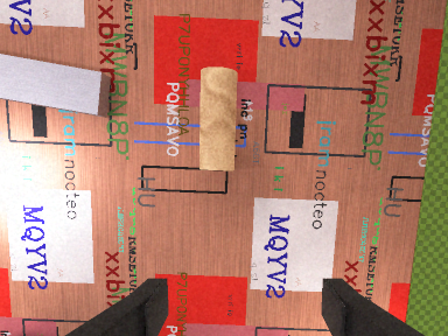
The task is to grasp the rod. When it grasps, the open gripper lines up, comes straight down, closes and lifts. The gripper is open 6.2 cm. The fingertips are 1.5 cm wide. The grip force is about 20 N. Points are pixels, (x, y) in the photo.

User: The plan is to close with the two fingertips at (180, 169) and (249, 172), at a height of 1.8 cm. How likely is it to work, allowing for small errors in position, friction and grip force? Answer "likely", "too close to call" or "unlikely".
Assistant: likely
